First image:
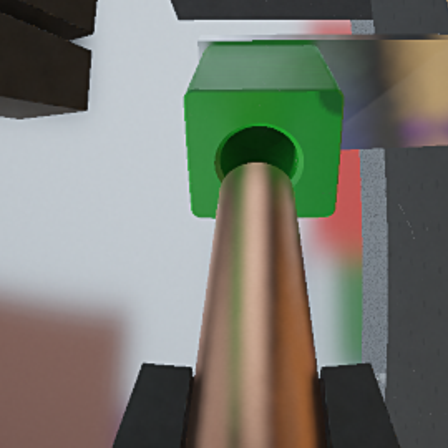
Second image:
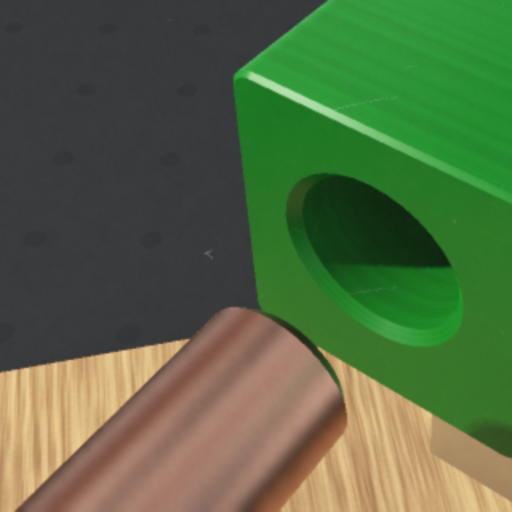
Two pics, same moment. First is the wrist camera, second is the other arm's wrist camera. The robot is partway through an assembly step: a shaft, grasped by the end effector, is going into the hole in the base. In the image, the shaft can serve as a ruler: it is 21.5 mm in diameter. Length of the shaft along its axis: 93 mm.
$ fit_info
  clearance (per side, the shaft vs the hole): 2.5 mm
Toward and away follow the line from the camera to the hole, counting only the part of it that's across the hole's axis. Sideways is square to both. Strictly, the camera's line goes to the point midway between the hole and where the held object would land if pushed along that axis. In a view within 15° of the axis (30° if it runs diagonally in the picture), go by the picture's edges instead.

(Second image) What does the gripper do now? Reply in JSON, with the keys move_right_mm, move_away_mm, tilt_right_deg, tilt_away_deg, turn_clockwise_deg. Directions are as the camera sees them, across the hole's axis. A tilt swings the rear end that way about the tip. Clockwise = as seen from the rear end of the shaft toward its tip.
{"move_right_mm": -1.1, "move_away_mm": 1.5, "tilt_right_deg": 0, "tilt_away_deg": 0, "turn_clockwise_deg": 0}
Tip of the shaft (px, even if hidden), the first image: (256, 191)
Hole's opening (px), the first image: (259, 164)
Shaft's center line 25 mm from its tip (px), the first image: (256, 243)
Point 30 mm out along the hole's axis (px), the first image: (259, 215)
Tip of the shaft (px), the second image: (287, 364)
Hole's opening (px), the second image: (370, 262)
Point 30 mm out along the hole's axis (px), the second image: (225, 418)
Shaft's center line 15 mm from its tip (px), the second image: (206, 452)
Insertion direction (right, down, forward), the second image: [0.56, -0.52, 0.64]
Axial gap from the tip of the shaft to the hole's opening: 20 mm
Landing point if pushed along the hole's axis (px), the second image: (380, 263)
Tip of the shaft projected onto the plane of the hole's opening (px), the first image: (256, 159)

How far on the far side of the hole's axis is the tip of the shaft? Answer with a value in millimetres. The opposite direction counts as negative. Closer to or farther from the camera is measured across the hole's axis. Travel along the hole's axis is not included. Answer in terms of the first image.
-2
